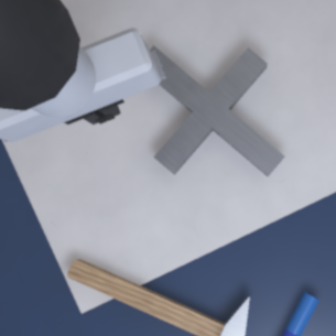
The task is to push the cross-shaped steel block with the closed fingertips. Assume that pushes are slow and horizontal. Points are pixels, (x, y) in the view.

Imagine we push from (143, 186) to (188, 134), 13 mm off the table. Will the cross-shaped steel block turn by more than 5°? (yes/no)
no
